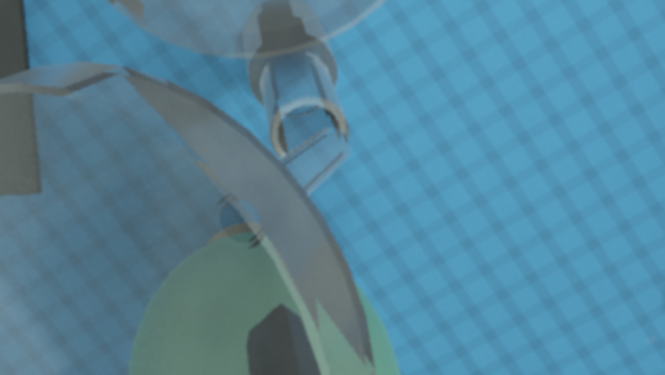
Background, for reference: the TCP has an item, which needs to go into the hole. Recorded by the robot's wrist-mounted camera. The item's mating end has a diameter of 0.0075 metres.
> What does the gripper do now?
Tilt the item's tail end 23° right and 14° to the far side, pivoting on its tip. Shift the item 3.1 mm left and 2.4 mm to the far side. Then guide it straight in.
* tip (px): (332, 146)
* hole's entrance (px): (309, 134)
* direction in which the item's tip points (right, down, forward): [0.49, -0.14, 0.86]
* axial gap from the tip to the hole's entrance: 12.6 mm
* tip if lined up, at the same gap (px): (317, 164)
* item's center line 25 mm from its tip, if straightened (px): (355, 218)
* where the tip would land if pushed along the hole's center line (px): (322, 117)
